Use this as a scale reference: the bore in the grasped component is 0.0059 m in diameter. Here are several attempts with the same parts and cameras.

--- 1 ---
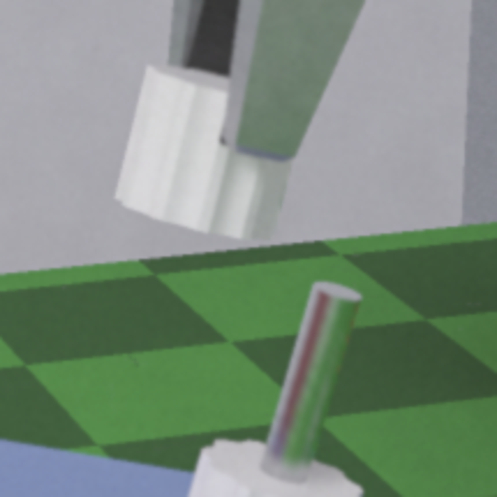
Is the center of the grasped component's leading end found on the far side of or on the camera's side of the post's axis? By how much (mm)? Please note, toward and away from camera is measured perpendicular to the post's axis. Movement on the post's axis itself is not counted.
far side, 10.2 mm
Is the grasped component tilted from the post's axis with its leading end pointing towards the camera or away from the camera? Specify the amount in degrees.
towards, 5 degrees
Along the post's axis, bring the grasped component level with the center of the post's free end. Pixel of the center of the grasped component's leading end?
(192, 226)

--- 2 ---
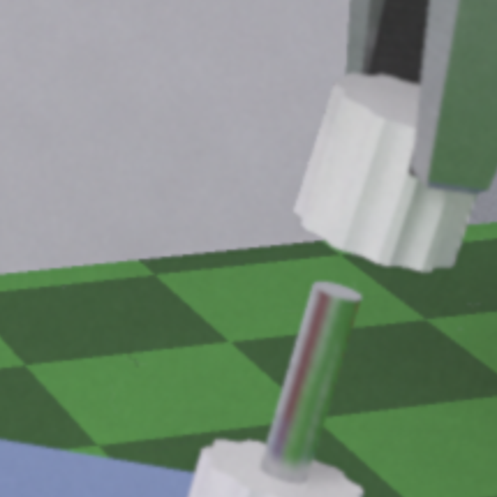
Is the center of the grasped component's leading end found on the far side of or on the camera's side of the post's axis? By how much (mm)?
far side, 6.9 mm
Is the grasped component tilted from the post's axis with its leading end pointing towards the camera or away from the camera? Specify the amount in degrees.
away, 5 degrees
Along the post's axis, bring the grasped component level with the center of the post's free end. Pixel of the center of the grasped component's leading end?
(360, 282)

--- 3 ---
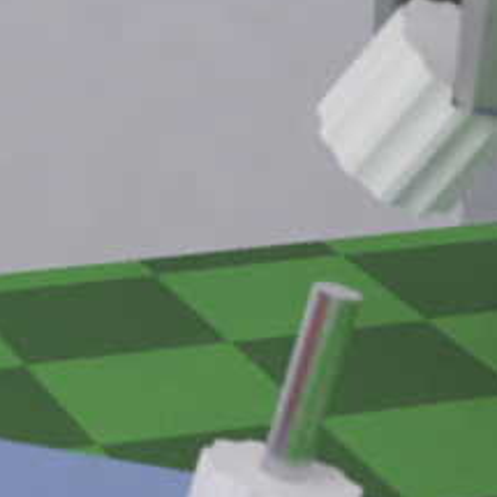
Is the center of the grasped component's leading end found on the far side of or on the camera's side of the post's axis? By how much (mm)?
far side, 6.9 mm
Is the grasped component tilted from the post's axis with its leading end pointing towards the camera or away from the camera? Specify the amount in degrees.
away, 19 degrees
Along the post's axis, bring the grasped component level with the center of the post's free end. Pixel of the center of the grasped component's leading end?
(349, 279)

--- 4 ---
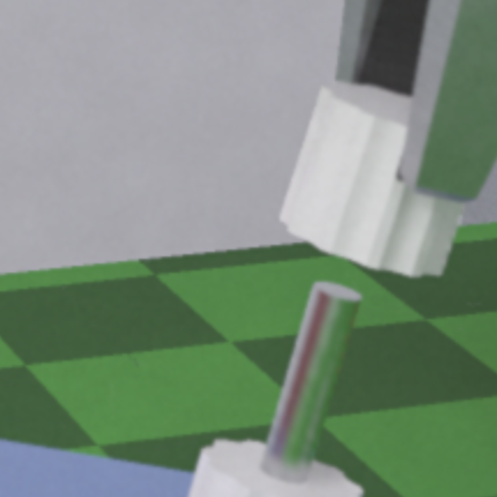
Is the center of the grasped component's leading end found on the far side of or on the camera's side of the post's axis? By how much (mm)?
far side, 0.4 mm
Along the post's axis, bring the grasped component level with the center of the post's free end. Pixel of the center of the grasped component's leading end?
(346, 292)

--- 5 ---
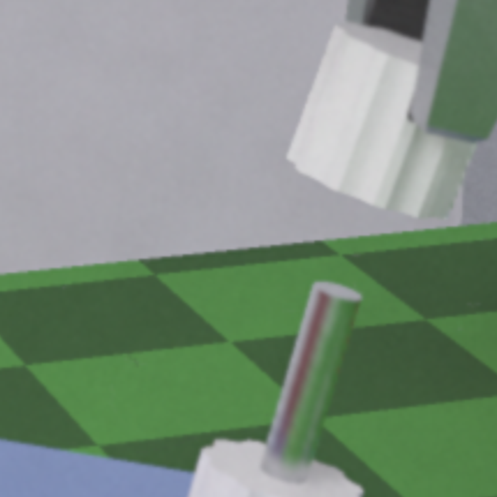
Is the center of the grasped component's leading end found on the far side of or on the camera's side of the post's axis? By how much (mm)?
0.0 mm
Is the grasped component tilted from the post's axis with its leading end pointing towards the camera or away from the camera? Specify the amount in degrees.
towards, 1 degree
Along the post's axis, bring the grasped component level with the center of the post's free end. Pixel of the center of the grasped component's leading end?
(337, 290)

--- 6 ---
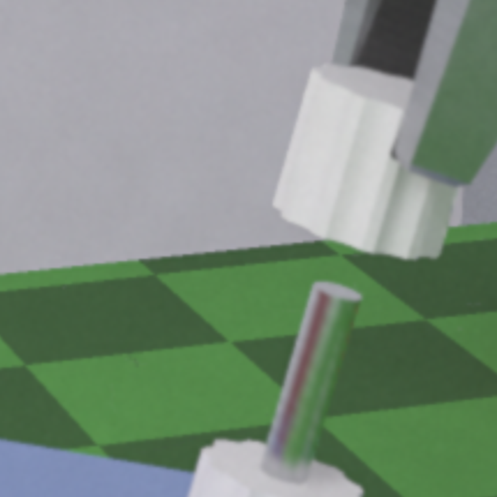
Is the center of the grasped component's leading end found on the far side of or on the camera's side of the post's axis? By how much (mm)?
camera's side, 4.0 mm
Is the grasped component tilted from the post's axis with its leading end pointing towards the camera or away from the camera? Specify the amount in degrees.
0 degrees
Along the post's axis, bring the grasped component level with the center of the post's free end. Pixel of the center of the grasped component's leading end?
(335, 299)

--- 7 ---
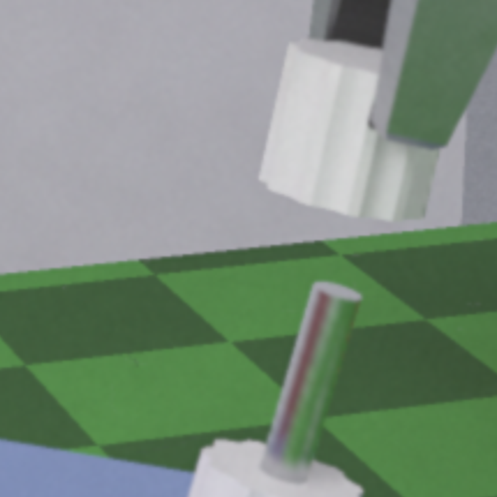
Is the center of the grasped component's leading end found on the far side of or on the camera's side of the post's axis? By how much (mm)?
far side, 3.4 mm
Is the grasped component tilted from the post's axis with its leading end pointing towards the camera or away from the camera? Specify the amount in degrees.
towards, 1 degree
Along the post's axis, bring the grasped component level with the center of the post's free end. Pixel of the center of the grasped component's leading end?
(318, 277)

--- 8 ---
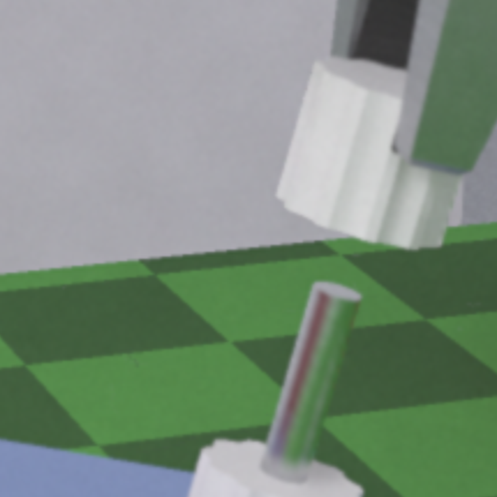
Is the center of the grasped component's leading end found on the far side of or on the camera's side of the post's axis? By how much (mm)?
0.0 mm
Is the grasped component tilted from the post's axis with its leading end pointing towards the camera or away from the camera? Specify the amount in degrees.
0 degrees
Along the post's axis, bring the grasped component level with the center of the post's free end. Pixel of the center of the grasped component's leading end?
(337, 290)
